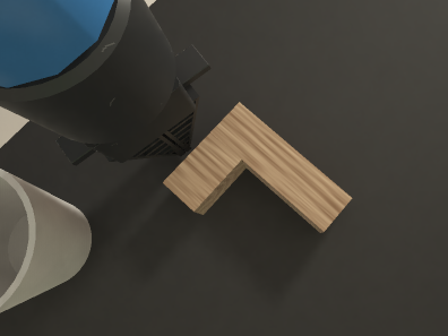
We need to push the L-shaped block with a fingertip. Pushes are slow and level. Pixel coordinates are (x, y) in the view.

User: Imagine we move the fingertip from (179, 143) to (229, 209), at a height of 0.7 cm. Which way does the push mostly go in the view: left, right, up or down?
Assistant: down

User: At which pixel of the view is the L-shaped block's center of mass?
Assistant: (257, 170)

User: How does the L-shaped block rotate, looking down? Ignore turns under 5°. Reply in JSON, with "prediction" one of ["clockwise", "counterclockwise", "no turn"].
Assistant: {"prediction": "counterclockwise"}
